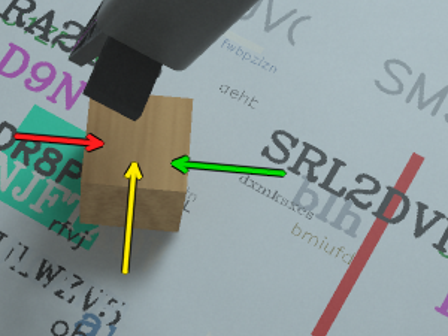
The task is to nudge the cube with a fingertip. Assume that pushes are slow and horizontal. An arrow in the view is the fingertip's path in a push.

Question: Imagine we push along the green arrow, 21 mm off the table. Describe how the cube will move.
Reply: It slides along with almost no turn.
